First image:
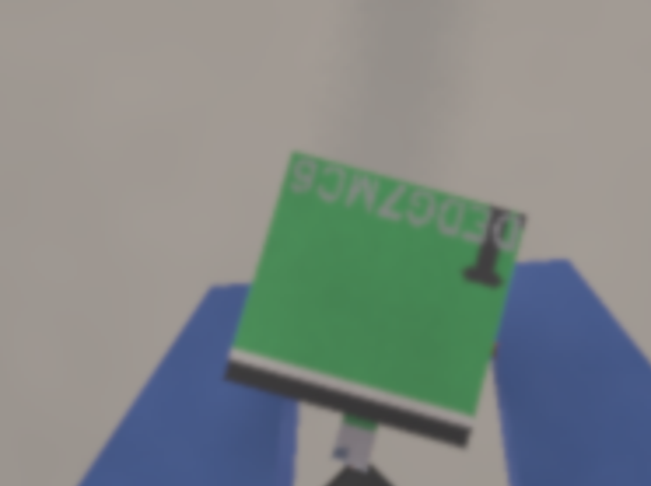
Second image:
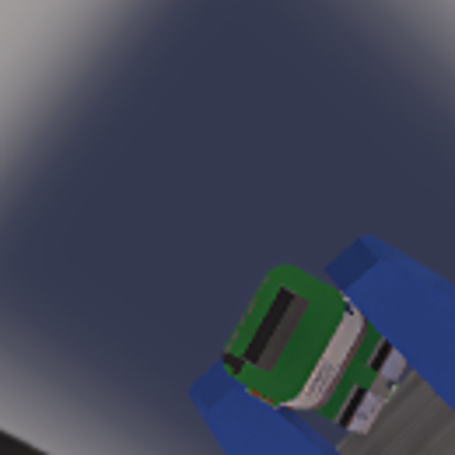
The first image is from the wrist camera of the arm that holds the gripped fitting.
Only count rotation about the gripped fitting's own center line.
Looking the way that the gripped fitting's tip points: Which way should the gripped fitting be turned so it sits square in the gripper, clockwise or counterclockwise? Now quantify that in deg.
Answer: counterclockwise, 20°
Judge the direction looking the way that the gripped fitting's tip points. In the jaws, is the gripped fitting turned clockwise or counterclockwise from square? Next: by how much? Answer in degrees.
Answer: clockwise, 20°
